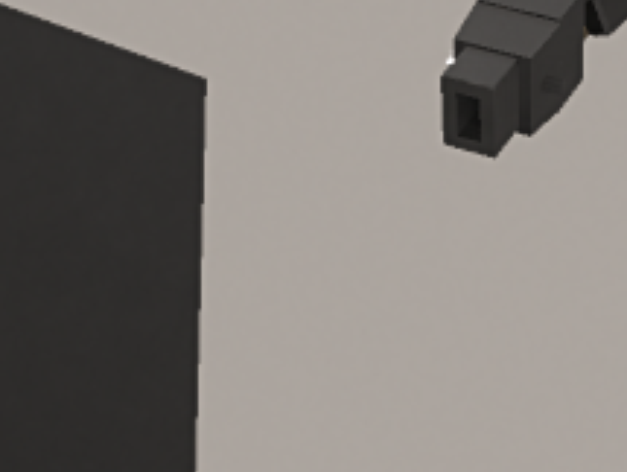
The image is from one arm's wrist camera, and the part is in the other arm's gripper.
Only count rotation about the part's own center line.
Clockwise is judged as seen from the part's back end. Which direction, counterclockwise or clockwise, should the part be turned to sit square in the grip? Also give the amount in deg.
clockwise, 22 degrees
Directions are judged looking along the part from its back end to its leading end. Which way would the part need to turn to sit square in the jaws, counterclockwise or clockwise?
clockwise
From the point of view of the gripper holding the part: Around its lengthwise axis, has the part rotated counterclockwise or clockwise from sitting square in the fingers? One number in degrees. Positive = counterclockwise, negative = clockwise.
22
